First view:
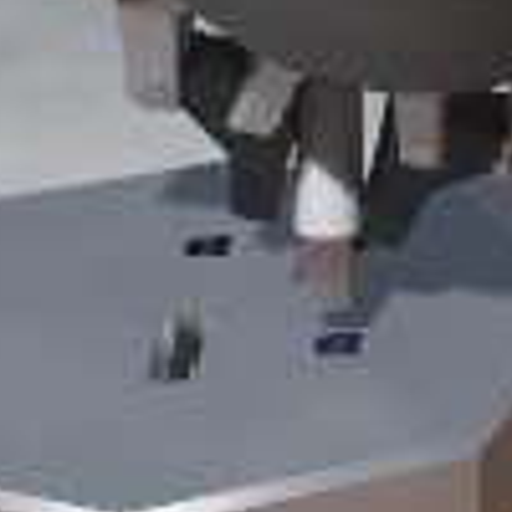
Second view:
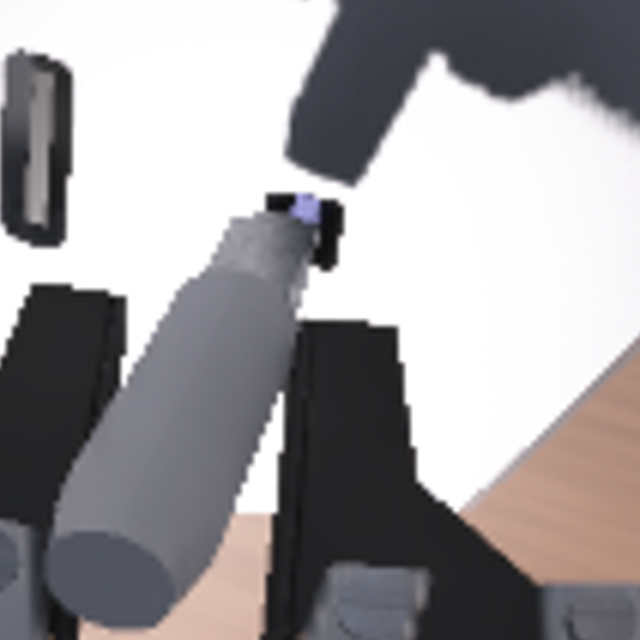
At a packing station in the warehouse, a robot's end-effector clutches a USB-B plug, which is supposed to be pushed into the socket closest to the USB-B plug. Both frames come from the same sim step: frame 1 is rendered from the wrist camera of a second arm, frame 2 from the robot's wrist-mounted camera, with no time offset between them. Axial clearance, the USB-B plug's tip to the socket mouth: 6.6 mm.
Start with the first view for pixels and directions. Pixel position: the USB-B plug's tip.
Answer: (329, 302)

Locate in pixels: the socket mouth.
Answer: (338, 344)

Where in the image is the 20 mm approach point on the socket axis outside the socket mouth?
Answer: (331, 229)

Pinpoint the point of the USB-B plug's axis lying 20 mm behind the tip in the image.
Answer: (328, 180)

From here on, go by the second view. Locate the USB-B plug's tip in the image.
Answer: (270, 251)

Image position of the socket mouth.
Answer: (301, 228)

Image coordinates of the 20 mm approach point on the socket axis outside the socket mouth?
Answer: (233, 369)

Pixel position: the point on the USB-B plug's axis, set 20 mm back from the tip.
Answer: (208, 381)

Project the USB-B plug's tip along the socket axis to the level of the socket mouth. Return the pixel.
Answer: (291, 209)

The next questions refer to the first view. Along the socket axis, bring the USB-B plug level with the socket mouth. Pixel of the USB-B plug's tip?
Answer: (331, 339)

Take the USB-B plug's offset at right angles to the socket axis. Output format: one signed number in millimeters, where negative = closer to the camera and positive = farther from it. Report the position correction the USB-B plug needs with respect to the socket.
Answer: -1.9

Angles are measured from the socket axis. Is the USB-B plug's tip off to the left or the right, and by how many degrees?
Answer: The left, 2.9°

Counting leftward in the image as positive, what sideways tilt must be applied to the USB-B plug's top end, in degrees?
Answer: 2.9°

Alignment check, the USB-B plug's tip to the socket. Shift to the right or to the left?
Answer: Right

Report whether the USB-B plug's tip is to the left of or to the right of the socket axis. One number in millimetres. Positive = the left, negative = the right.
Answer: 1.0

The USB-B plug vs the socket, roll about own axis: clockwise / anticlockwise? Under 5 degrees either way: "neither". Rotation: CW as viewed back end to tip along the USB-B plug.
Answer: neither

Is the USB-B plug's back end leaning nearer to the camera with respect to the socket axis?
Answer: No

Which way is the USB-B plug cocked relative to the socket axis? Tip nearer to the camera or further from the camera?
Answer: Nearer

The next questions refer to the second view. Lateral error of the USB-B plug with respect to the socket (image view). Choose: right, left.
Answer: Left

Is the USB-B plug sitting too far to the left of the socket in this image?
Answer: Yes
